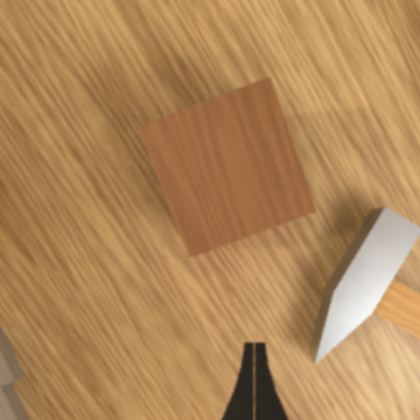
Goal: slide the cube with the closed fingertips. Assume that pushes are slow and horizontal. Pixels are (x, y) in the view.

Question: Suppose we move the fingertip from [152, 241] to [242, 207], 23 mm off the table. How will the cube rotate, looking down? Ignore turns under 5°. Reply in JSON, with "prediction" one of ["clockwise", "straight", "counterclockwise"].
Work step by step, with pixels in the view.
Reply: In the view, it goes mostly right.
The center of mass is at [232, 178].
The push's line passes below the center of mass.
Pushing right, below the center of mass, turns it counterclockwise.
Answer: {"prediction": "counterclockwise"}
